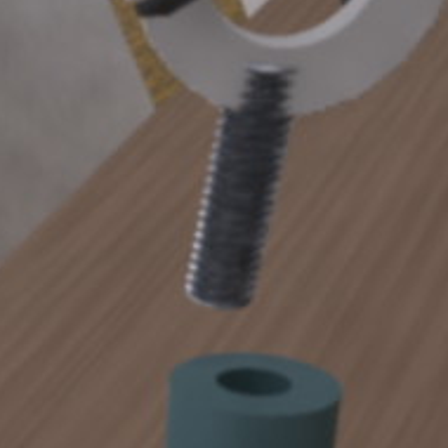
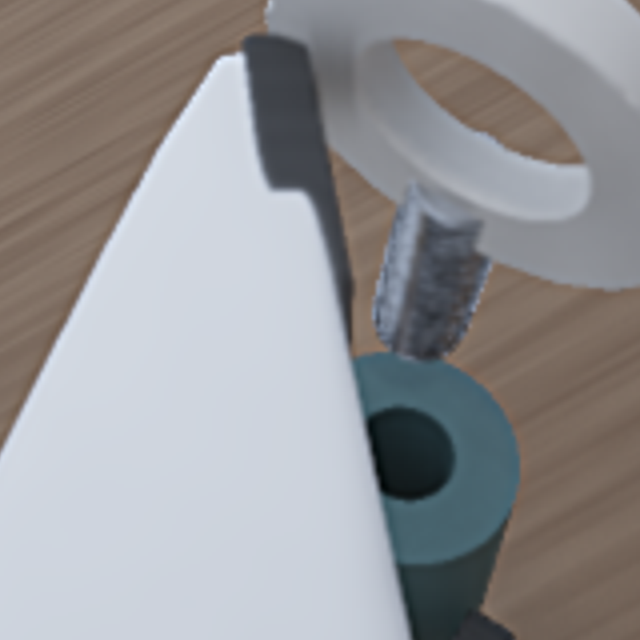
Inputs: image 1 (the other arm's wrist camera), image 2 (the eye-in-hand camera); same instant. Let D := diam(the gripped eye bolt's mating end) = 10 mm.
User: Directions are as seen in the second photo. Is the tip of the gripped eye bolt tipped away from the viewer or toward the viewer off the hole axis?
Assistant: Away
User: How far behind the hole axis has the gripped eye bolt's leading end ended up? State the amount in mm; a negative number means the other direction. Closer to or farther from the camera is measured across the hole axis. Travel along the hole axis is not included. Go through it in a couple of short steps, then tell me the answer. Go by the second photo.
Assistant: The second photo: tip at x=419, y=319, hole at x=404, y=452
The first photo: tip at x=218, y=296, hole at x=253, y=381
Let g be the gap along the axis, d the offset away from the second photo's camera, and s the offset to the right in the second photo
s ≈ -1.2 mm
In the second photo it looks 13.4 mm out along the axis: 0.48 g + 0.88 d + 0.01 s = 13.4
In the first photo it looks 11.8 mm out along the axis: 0.93 g + 0.31 d + 0.19 s = 11.8
Solving: g = 9.6 mm, d = 10.0 mm
Answer: 10.0
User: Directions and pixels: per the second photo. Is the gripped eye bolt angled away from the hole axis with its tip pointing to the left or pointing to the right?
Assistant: Left
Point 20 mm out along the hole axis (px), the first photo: x=267, y=241
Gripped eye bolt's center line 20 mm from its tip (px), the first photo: x=246, y=162
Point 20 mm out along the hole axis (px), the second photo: x=424, y=352
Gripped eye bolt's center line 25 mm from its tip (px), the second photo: x=450, y=216
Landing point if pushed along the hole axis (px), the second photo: x=409, y=366
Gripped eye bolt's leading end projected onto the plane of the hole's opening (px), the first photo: x=213, y=358
